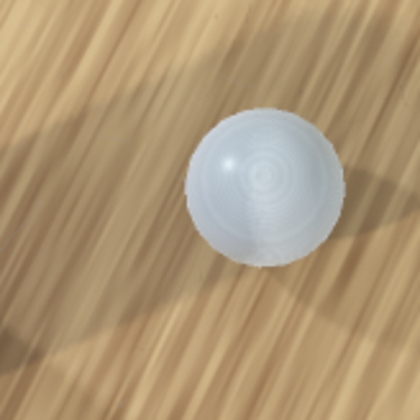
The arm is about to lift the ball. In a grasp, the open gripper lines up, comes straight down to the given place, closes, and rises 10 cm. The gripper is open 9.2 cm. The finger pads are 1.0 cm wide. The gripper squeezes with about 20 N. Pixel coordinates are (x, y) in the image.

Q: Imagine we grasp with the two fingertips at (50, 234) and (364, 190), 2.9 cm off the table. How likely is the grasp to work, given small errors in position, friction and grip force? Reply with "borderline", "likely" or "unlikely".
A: likely
